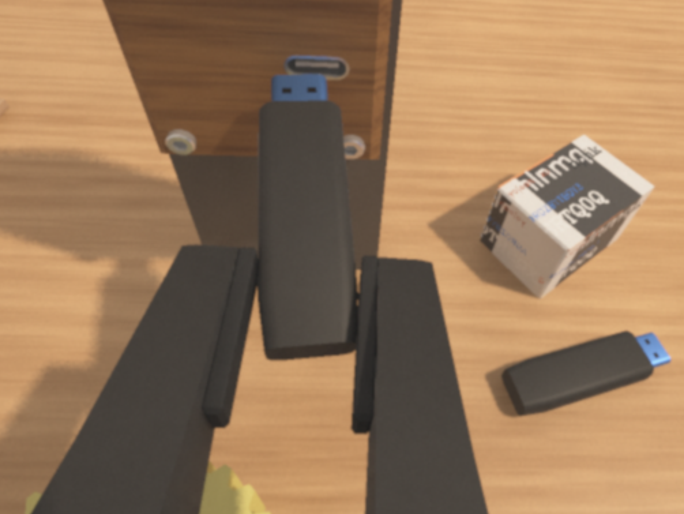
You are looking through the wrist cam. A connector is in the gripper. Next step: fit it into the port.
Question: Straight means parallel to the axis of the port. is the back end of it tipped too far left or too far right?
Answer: right
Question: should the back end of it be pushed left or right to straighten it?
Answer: left
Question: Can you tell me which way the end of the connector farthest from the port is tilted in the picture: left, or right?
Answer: Right
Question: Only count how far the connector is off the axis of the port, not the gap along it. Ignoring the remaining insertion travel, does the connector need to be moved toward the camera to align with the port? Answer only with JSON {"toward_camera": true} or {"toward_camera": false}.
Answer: {"toward_camera": true}
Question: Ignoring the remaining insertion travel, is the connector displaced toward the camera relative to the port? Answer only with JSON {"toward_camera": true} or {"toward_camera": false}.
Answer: {"toward_camera": false}
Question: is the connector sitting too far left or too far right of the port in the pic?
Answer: too far left
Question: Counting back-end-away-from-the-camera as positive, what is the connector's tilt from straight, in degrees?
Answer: 9.0 degrees
